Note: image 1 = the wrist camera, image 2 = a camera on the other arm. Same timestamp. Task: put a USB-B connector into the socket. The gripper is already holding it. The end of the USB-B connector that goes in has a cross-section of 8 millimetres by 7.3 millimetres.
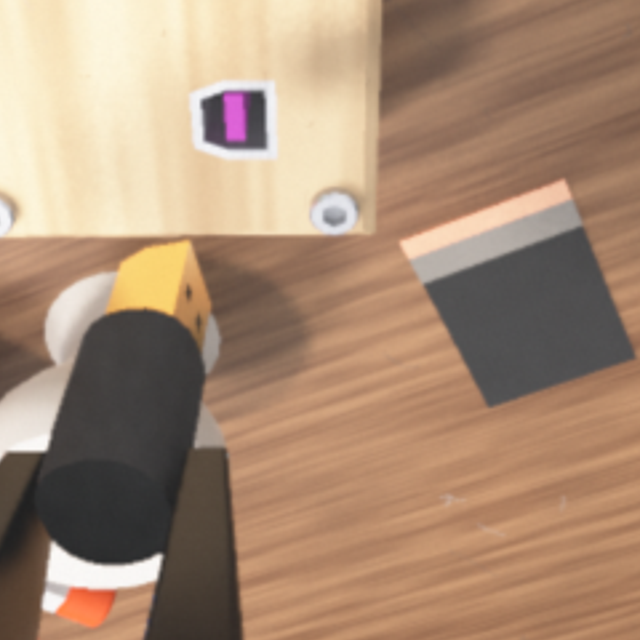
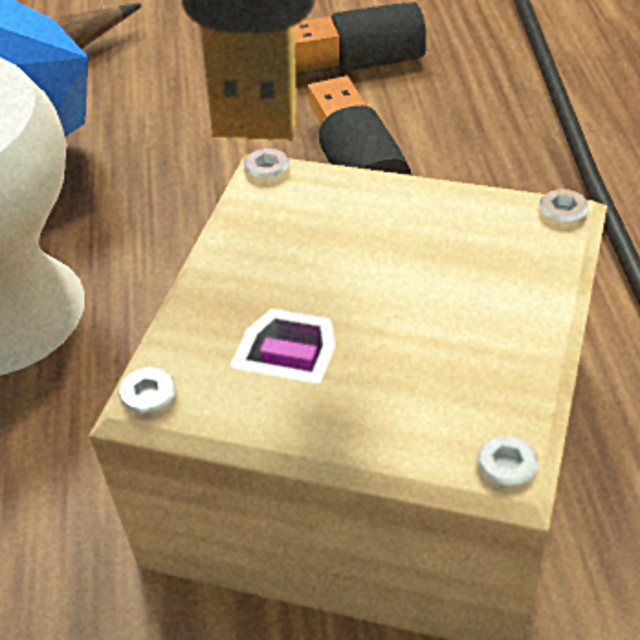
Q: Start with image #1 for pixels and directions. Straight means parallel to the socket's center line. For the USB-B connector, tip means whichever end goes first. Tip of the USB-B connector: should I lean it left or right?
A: Left.
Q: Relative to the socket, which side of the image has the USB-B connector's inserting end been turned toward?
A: Right
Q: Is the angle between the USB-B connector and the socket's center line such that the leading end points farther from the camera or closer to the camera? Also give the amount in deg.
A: 2° farther
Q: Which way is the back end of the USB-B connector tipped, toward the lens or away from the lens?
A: Toward the lens
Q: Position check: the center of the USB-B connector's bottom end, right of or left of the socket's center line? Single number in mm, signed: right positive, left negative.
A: -4
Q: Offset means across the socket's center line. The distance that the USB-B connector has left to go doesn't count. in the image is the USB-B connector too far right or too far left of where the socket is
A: too far left
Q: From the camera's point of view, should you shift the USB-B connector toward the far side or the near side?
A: The near side
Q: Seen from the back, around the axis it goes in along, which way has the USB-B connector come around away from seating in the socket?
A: Counterclockwise
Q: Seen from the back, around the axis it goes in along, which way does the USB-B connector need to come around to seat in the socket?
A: Clockwise
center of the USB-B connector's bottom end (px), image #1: [165, 277]
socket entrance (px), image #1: [234, 120]
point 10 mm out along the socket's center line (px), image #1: [228, 164]
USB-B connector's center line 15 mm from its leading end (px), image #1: [139, 380]
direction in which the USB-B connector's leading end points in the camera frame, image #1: [-0.02, -0.50, 0.87]
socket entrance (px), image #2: [288, 343]
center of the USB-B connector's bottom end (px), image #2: [256, 120]
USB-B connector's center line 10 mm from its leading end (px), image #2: [250, 26]
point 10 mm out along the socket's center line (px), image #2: [281, 281]
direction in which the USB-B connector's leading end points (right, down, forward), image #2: [0.00, 0.63, 0.77]
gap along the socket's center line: 27 mm
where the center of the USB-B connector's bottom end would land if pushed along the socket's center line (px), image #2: [278, 310]
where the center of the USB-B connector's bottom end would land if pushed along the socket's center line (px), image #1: [193, 140]
